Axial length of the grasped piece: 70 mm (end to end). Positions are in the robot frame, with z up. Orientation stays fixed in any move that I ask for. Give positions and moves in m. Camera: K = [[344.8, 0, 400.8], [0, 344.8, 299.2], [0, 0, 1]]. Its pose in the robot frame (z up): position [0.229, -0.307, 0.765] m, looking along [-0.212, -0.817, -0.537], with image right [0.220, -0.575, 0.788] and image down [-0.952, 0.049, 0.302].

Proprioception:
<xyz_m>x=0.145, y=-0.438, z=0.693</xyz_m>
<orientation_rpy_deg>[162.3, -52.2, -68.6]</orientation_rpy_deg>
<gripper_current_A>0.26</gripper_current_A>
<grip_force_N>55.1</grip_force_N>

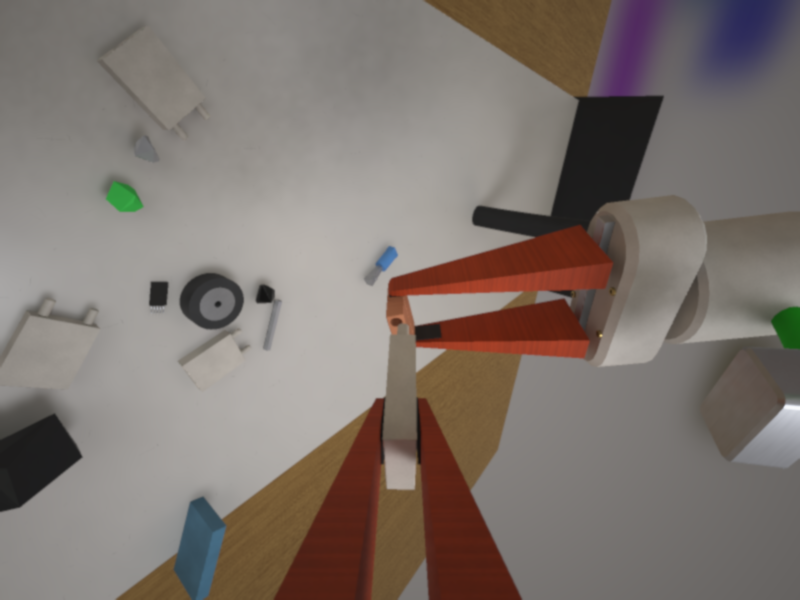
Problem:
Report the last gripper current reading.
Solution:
0.26 A

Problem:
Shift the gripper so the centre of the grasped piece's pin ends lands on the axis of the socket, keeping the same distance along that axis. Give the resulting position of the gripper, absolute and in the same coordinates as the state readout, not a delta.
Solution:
x=0.137, y=-0.441, z=0.691
